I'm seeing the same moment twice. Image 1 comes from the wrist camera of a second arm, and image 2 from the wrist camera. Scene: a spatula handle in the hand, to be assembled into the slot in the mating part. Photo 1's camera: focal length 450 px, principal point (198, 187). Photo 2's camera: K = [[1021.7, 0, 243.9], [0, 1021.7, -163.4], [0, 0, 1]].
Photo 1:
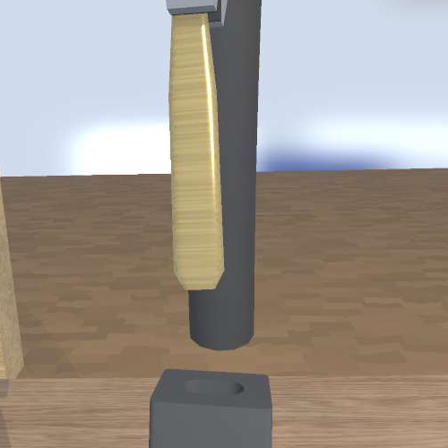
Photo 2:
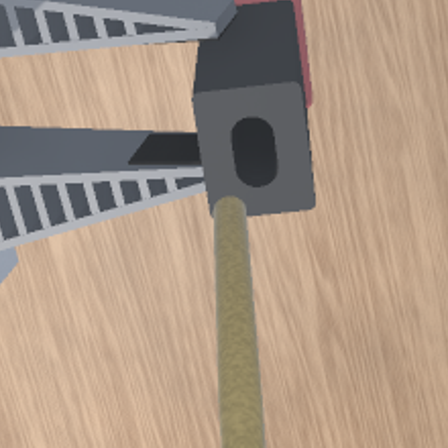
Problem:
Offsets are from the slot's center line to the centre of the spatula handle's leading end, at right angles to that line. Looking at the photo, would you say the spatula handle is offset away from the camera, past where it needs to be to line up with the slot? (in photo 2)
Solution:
No

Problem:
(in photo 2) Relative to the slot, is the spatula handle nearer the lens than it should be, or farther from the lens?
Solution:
Nearer

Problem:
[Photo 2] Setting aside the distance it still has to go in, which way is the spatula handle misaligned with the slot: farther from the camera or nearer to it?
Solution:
Nearer

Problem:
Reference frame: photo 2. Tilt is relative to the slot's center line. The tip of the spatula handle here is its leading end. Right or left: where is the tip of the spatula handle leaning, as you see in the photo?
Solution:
left

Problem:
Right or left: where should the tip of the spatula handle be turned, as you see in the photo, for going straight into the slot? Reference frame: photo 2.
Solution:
right

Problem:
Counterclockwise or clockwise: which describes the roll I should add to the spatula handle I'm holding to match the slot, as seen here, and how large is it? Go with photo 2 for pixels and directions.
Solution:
Counterclockwise, 4°.

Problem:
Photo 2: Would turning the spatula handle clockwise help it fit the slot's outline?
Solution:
No.

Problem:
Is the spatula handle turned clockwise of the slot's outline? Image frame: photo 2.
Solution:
Yes.

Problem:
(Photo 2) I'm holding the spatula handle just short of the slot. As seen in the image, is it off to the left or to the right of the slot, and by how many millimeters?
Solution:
To the left, 3.9 mm

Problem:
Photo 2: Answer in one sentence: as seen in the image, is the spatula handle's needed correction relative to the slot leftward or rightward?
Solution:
Its needed correction is rightward.

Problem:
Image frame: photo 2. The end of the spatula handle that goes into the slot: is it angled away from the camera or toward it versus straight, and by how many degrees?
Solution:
Away from the camera, 4°
